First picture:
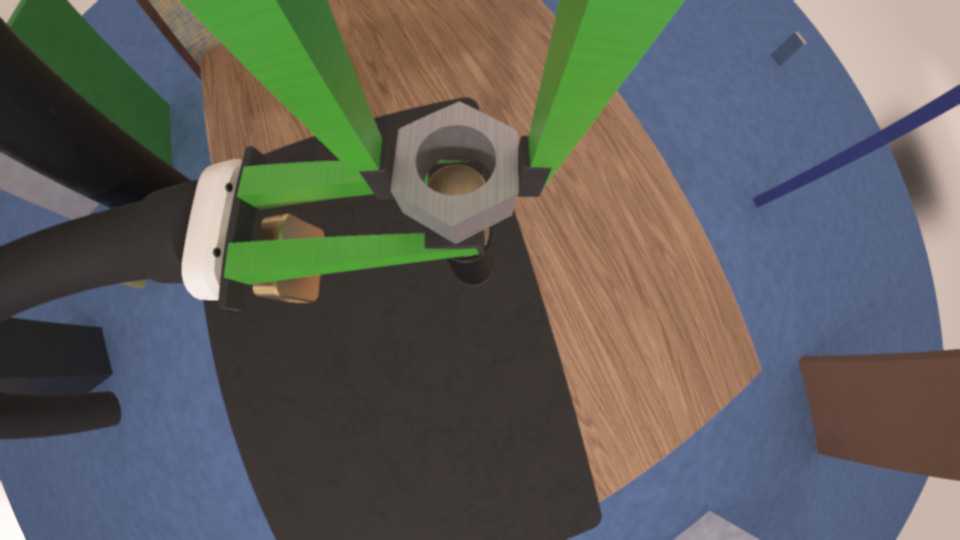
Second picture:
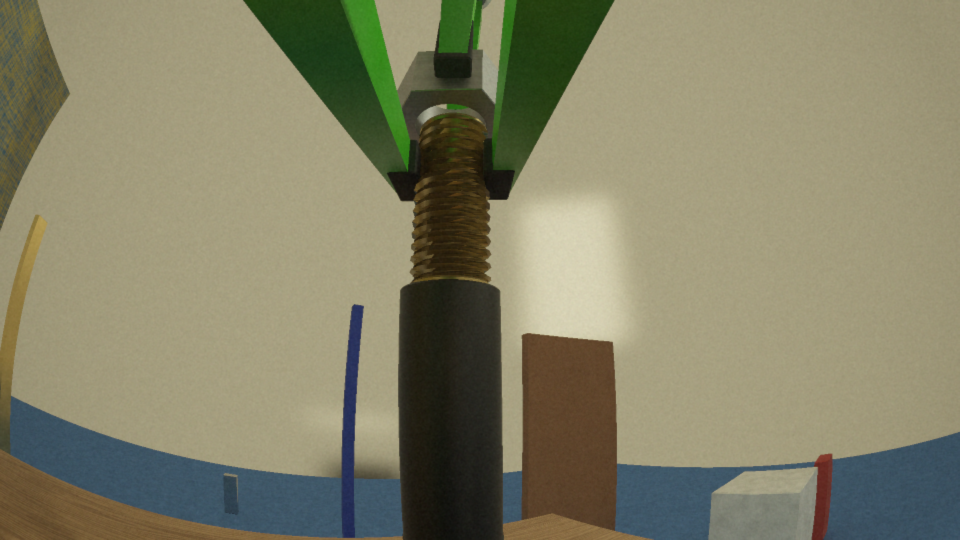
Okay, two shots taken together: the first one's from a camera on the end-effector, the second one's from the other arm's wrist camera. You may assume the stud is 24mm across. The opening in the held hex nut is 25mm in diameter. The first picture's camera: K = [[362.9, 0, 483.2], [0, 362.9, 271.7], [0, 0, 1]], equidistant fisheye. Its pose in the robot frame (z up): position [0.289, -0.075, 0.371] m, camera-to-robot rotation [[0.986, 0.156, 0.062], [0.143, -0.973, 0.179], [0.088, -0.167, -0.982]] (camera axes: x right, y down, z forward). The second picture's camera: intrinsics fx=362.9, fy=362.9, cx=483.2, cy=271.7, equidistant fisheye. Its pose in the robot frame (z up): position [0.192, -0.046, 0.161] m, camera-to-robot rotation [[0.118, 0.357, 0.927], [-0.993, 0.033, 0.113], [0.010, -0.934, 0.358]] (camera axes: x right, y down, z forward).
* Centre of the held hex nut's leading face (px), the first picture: (458, 184)
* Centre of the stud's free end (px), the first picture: (455, 191)
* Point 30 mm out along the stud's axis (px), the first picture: (445, 150)
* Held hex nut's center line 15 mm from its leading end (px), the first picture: (456, 166)
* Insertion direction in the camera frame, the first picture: [0.02, 0.19, 0.98]
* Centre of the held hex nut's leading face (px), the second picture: (450, 128)
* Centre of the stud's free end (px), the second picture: (453, 132)
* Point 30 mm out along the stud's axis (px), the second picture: (456, 72)
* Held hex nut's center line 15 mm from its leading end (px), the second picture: (452, 98)
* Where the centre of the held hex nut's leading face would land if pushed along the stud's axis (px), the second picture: (450, 134)
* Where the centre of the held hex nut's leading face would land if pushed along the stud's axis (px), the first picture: (459, 188)

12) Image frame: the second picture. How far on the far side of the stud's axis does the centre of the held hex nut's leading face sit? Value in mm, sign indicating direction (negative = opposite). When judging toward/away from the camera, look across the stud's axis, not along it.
+1

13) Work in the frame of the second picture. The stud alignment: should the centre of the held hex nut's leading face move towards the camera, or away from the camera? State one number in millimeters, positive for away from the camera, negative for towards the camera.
-1

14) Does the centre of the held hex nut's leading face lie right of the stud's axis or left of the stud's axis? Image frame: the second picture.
Left

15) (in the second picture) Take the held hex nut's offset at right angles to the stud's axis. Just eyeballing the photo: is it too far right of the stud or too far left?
It's too far left.

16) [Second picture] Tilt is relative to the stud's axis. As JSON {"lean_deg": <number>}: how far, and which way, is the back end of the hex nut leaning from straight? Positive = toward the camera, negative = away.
{"lean_deg": -2.3}

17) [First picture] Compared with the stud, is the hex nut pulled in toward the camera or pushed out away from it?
Pushed out

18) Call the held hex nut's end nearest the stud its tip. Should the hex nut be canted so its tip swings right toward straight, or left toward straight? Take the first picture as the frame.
Right

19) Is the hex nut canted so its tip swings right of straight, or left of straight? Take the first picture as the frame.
Left
